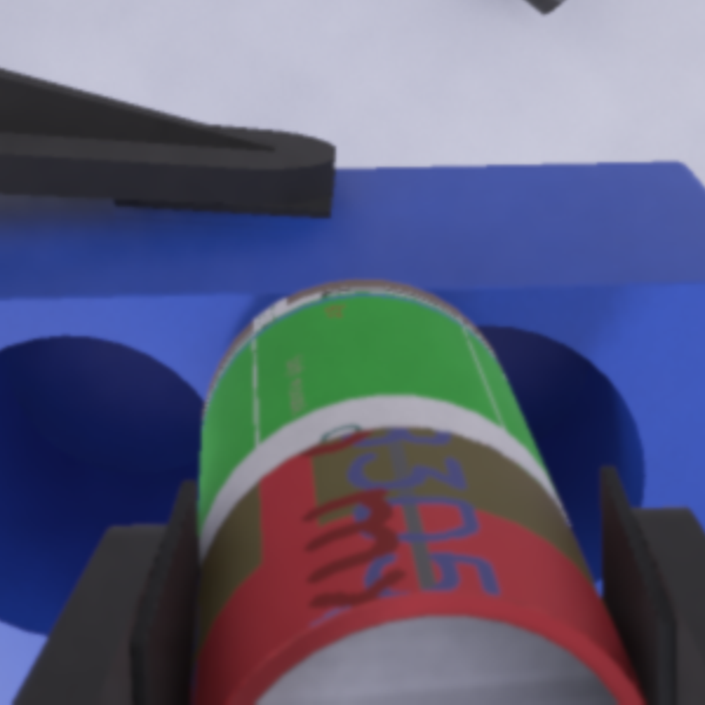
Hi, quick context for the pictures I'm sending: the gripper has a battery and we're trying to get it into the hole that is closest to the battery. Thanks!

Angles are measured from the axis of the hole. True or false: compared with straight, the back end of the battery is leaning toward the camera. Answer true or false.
false
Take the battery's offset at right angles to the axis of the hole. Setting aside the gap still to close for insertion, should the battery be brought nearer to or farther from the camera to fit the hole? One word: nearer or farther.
farther
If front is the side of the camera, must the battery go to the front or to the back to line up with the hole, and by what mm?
To the back, 8.1 mm.
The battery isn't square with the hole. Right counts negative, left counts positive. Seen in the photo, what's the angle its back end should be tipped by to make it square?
5°
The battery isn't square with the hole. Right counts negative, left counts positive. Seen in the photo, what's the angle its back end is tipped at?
-5°
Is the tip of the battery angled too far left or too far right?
Too far left
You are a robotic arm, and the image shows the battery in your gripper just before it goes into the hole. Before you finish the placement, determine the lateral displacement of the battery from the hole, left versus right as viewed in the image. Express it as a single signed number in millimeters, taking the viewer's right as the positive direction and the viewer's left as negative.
-13.3 mm
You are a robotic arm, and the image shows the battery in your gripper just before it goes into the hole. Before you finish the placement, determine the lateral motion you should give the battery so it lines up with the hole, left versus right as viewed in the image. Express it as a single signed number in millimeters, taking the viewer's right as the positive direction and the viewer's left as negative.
+13.3 mm
